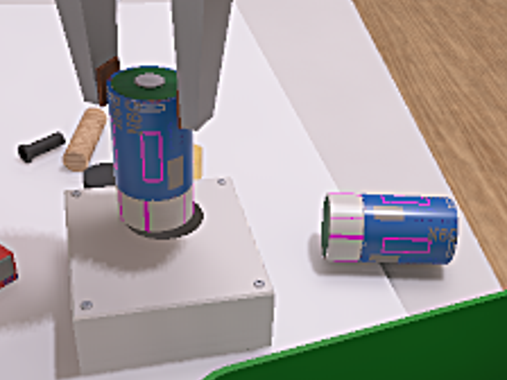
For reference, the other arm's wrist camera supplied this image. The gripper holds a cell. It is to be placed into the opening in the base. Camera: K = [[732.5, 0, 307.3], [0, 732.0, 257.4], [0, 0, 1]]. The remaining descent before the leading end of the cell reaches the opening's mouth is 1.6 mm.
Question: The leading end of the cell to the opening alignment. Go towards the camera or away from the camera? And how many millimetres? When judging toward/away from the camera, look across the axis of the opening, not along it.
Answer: Towards, 2.4 mm
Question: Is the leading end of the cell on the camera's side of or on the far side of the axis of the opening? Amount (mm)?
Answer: Far side, 2.4 mm
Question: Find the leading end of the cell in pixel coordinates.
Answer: (156, 210)
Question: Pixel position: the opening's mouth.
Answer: (164, 215)
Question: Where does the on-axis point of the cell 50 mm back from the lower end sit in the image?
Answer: (151, 108)
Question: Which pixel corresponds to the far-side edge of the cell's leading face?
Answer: (155, 189)
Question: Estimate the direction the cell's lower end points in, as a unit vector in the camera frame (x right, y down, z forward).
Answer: [-0.09, 0.78, 0.62]
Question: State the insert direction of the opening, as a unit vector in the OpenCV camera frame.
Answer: [-0.09, 0.78, 0.62]
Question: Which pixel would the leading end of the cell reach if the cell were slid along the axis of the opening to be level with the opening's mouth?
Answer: (156, 212)
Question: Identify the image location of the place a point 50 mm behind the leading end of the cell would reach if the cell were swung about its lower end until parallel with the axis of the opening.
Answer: (151, 108)
